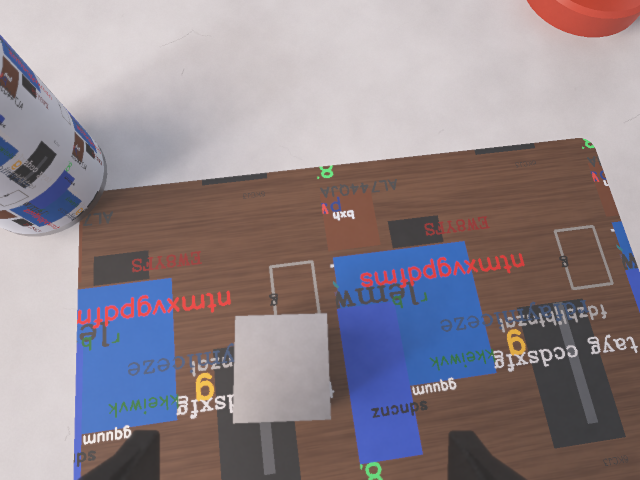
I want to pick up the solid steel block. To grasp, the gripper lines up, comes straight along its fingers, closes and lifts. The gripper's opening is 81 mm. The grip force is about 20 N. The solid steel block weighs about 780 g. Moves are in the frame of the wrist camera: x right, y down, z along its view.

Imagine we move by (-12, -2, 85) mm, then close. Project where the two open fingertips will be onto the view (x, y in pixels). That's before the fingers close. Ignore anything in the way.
(200, 367) and (371, 368)

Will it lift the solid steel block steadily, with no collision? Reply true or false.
true

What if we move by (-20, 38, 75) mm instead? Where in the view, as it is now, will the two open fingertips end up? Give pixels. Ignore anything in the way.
(175, 462) and (355, 462)

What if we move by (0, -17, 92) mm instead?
(228, 332) and (393, 333)

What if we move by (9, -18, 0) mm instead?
(194, 396) and (480, 397)

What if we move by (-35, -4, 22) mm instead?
(79, 417) and (325, 418)
